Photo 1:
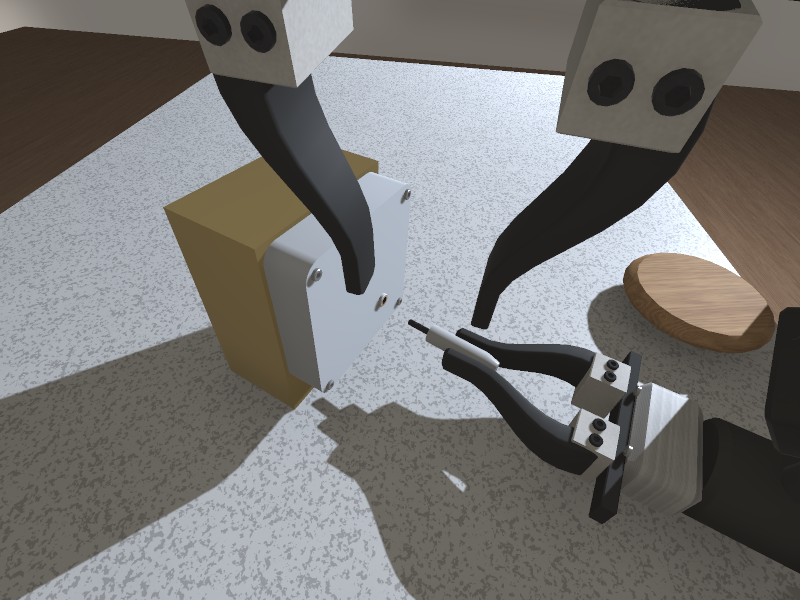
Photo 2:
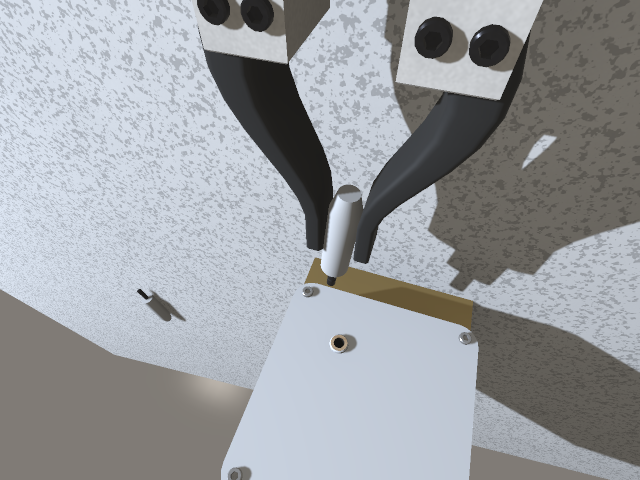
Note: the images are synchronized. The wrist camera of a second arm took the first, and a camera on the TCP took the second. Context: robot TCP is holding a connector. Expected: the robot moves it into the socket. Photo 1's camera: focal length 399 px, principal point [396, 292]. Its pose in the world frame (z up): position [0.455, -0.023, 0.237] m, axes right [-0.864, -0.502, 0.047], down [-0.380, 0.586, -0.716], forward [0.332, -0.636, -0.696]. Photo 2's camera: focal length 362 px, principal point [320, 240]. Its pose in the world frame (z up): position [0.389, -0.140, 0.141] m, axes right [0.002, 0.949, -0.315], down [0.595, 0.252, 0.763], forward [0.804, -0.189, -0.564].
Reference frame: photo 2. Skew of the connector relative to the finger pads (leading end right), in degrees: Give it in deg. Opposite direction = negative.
-5
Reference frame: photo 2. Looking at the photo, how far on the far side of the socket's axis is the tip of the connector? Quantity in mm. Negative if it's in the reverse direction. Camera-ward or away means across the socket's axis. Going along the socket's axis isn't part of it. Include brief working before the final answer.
Photo 2: leading end at [330, 282], socket at [339, 342]
Photo 1: leading end at [409, 321], socket at [384, 300]
Let g be the gap along the axis, d the offset away from photo 2's camera, and s the offset to the right in photo 2
s ≈ -4.9 mm
In photo 2 it looks 22.6 mm out along the axis: 0.36 g + 0.93 d + 0.04 s = 22.6
In photo 1 it looks 17.5 mm out along the axis: 0.94 g + 0.31 d - 0.16 s = 17.5
Solving: g = 11.1 mm, d = 20.2 mm
Final answer: 20.2
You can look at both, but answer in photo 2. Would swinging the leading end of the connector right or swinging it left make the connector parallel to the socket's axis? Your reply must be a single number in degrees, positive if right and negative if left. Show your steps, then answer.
Leading end at [330, 282]
50 mm back along its center line: [347, 201]
If it were straight, that would be at [334, 197]
The difference has a component of 13.3 px right
At about 3.45 px/mm, that's 13.3 / 3.45 = 3.9 mm
Its back end leans asin(3.9 / 50) = 4° that way, so its leading end points left
Final answer: 4
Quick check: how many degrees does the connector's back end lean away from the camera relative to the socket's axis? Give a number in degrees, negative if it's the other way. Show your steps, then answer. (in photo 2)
If it were straight, the connector would be seen about 30° from end-on
It's seen about 28° from end-on
Its back end leans 30 - 28 = 2° toward the camera, so its leading end points away from the camera
Final answer: -2
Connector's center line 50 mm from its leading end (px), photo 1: [490, 365]
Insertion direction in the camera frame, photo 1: [-0.86, -0.38, 0.33]
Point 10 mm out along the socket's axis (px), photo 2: [340, 332]
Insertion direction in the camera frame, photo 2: [0.00, 0.59, 0.80]
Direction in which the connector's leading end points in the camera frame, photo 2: [-0.07, 0.57, 0.82]
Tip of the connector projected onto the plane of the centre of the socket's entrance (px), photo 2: [330, 295]
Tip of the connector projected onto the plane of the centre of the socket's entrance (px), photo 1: [392, 313]
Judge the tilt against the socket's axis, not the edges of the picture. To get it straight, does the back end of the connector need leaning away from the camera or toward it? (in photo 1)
Away from the camera
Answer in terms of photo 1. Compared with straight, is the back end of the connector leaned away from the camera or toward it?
Toward the camera
